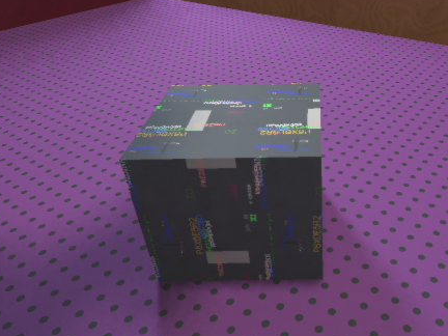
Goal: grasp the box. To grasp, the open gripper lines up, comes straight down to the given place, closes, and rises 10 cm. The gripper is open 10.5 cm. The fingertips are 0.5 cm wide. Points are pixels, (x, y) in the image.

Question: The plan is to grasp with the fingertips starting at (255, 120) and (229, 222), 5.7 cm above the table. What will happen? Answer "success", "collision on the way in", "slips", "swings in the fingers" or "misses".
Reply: success
